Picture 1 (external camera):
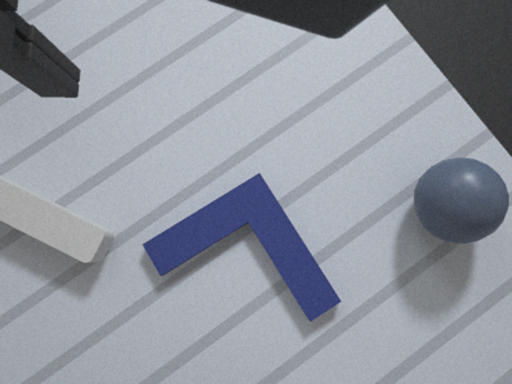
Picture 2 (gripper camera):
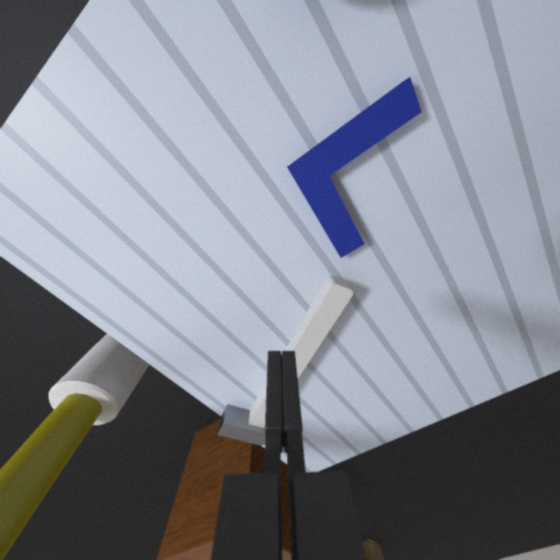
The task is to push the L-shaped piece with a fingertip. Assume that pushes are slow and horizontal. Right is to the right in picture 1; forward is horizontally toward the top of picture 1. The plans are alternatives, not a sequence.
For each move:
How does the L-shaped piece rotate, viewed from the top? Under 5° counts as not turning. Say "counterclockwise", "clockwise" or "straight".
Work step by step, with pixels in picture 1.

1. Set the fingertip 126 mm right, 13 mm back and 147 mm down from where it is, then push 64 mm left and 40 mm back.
Center of mass: (248, 240)
Path: (308, 176) to (226, 227)
Looking along the push, its line passes 17 mm right of the center of mass.
Pushing on the right turns it counterclockwise.
Answer: counterclockwise

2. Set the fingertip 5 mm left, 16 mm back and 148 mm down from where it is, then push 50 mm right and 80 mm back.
Center of mass: (248, 240)
Path: (139, 179) to (201, 284)
Looking along the push, its line passes 47 mm right of the center of mass.
Pushing on the right turns it counterclockwise.
Answer: counterclockwise

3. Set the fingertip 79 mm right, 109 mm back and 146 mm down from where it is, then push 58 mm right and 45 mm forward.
Center of mass: (248, 240)
Path: (247, 303) to (323, 243)
Looking along the push, its line passes 36 mm right of the center of mass.
Pushing on the right turns it counterclockwise.
Answer: counterclockwise
